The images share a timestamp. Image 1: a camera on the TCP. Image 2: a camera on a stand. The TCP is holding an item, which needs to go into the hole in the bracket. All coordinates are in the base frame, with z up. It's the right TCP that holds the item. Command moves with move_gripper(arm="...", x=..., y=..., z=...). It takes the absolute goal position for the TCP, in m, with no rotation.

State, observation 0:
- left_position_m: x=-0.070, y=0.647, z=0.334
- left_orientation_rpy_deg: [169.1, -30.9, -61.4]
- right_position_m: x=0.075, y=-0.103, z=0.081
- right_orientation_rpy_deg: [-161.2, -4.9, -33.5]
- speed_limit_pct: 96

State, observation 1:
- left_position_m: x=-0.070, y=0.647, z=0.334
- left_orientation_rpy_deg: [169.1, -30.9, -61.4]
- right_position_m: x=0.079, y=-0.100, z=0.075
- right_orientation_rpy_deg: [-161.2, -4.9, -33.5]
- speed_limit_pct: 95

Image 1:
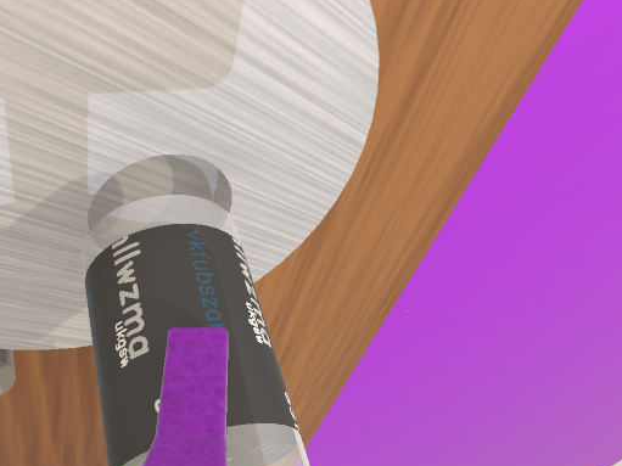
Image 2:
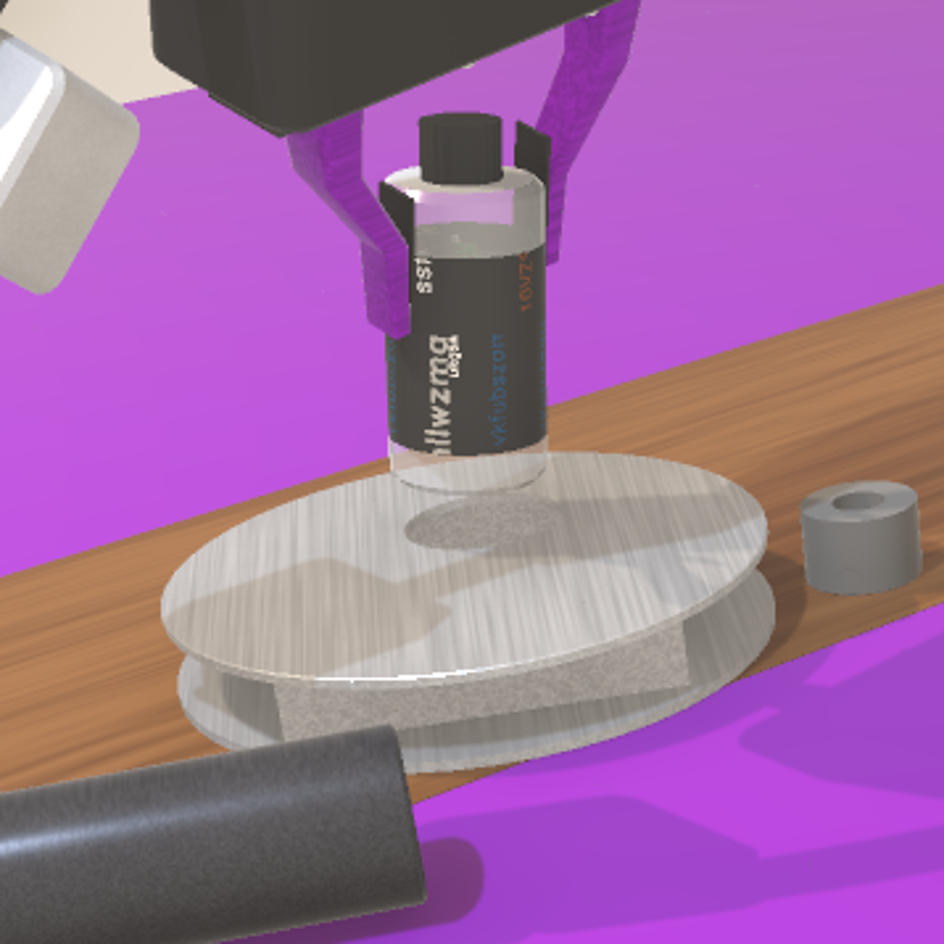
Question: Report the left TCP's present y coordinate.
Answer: 0.647
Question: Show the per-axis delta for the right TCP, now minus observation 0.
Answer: x=0.004, y=0.003, z=-0.006
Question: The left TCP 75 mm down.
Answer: move_gripper(arm="left", x=-0.070, y=0.647, z=0.259)
